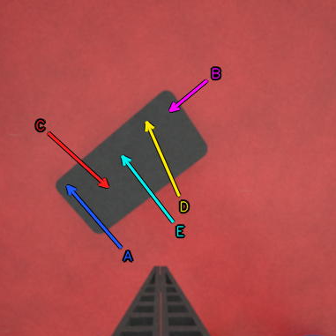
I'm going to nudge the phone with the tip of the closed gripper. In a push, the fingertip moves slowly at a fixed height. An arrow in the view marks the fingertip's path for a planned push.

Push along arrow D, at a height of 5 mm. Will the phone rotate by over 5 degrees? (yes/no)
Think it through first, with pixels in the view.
The push goes from (178, 195) to (146, 122).
In the view, it goes mostly up.
The center of mass is at (130, 168).
The push's line passes right of the center of mass.
Pushing up, right of the center of mass, turns it counterclockwise.
Answer: yes
